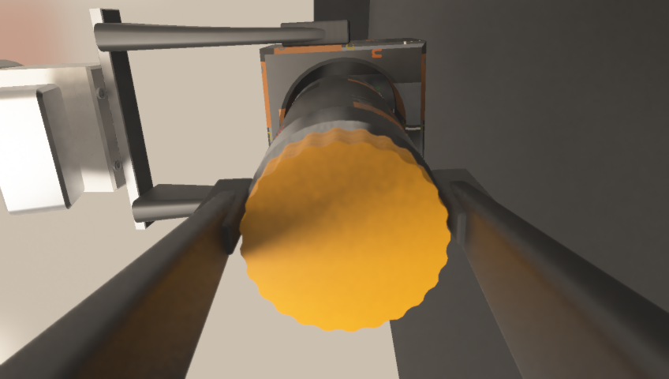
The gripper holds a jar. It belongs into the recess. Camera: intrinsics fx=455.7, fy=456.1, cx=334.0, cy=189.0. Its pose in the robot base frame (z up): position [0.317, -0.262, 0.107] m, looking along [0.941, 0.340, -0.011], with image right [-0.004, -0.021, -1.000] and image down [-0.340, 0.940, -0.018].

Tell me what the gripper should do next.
It's lined up and straight, so push it straight in.

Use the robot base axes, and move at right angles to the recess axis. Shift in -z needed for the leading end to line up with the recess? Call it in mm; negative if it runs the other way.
2.4

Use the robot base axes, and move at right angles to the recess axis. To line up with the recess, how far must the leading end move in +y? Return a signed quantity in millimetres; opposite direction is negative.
-0.8

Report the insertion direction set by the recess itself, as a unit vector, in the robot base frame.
[1.00, 0.00, -0.01]

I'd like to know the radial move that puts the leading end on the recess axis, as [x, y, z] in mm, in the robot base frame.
[0.0, -0.8, -2.4]

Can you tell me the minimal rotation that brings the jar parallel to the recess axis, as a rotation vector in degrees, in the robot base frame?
[0, 0, 0]

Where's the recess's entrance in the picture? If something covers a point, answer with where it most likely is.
(345, 125)

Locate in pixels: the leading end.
(339, 127)

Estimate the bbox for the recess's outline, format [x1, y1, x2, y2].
[283, 61, 406, 183]

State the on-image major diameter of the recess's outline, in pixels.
123 px

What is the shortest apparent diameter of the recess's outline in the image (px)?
121 px

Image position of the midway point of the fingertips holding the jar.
(342, 186)

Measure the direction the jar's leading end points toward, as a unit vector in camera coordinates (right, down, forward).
[0.00, -0.34, 0.94]

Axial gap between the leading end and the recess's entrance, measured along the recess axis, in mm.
Hard to tell from nearly end-on: roughly 0 to 17 mm. A side view would settle it.

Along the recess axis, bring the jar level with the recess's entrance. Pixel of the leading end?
(339, 126)
